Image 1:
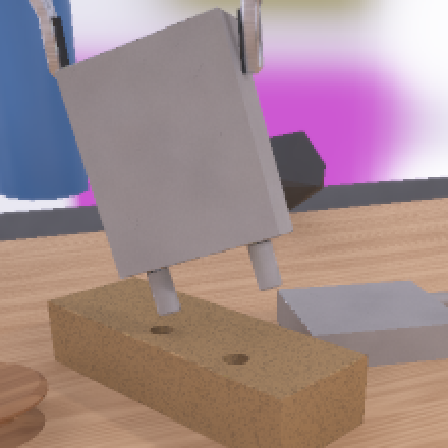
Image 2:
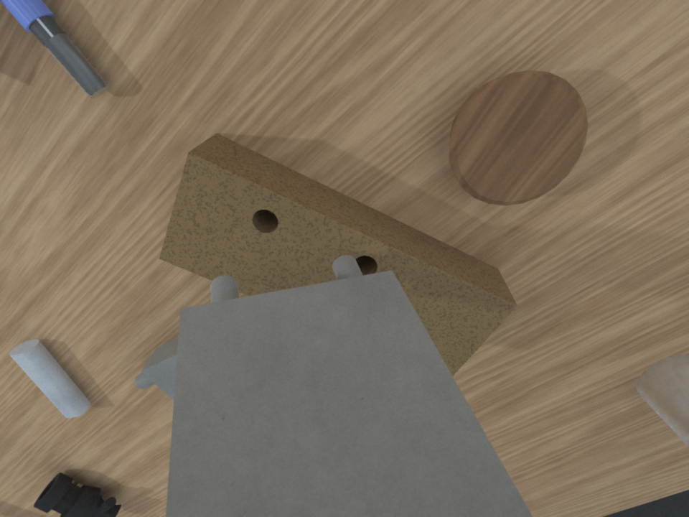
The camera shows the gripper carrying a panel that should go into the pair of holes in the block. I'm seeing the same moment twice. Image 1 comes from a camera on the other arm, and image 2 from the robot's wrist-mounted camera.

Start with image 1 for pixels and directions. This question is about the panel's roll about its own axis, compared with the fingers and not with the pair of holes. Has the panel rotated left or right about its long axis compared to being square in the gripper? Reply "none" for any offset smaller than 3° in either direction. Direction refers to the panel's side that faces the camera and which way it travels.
none
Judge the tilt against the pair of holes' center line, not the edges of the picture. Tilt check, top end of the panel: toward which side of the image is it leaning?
Left
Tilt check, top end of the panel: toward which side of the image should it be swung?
Right
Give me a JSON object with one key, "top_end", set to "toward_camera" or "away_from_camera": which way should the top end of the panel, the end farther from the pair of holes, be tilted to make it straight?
{"top_end": "toward_camera"}
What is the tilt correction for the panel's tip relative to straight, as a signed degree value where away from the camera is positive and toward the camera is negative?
+15°
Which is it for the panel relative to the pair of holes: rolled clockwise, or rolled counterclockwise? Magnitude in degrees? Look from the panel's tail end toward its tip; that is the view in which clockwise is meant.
26° counterclockwise
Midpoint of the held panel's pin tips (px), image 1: [219, 300]
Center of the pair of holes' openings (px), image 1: [197, 343]
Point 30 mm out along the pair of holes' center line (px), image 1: [193, 261]
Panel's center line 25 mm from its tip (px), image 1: [198, 229]
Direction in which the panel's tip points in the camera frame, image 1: [0.26, 0.95, 0.20]
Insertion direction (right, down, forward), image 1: [-0.02, 0.91, 0.42]
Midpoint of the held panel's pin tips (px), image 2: [285, 273]
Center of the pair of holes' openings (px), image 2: [316, 244]
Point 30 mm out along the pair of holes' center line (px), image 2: [303, 293]
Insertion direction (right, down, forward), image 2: [0.06, -0.51, 0.86]
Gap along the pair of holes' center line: 16 mm
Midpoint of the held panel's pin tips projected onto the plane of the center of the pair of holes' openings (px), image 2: [294, 249]
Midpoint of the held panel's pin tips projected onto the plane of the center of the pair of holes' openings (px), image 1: [220, 344]
